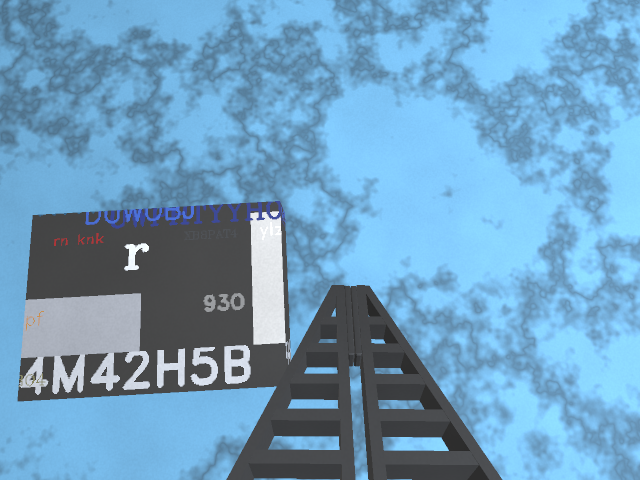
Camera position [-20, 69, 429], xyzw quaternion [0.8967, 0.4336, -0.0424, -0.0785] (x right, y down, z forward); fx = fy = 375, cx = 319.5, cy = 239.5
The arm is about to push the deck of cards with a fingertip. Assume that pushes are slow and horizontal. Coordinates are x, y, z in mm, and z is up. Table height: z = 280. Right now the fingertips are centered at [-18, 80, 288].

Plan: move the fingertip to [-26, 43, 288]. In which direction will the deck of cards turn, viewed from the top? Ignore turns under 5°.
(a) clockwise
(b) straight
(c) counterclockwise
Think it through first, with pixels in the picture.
The push goes from [349, 292] to [258, 338].
In the picture, it goes mostly left.
The center of mass is at [165, 297].
The push's line passes below the center of mass.
Pushing left, below the center of mass, turns it clockwise.
Answer: a
